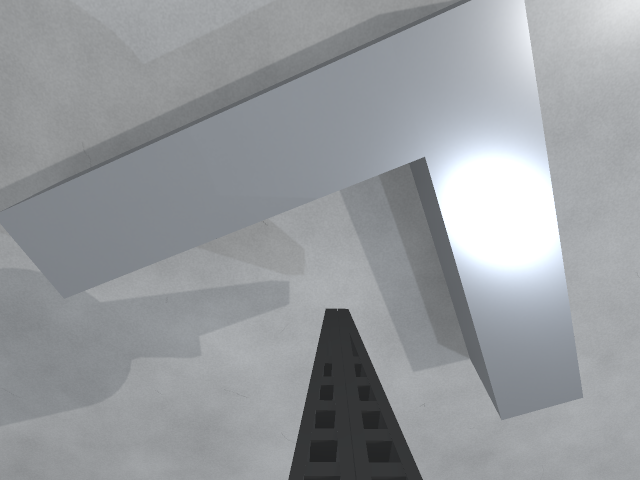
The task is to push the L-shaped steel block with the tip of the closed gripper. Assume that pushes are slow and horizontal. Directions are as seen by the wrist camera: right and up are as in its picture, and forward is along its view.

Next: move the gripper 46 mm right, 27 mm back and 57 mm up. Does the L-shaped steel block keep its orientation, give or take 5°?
No

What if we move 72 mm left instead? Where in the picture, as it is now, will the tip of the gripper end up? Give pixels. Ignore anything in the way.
(113, 322)
